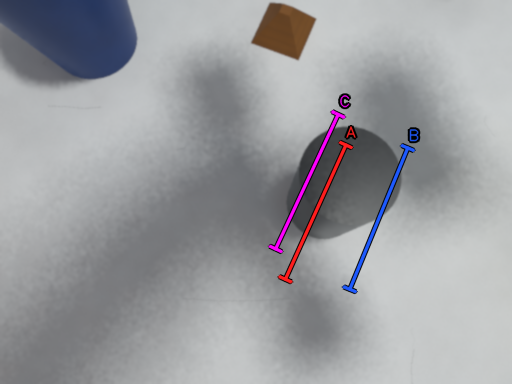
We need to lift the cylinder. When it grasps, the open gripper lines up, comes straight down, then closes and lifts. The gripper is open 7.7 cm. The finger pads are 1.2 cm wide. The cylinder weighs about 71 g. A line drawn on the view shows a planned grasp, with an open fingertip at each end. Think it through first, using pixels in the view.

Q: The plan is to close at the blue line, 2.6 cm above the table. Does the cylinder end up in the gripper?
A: Open fingertips: (349, 289) and (407, 147)
Way in: clear.
The fingers overlap it by 3.5 cm from their tips.
They meet a corner or a slope.
That's too steep for friction to hold.
Answer: No
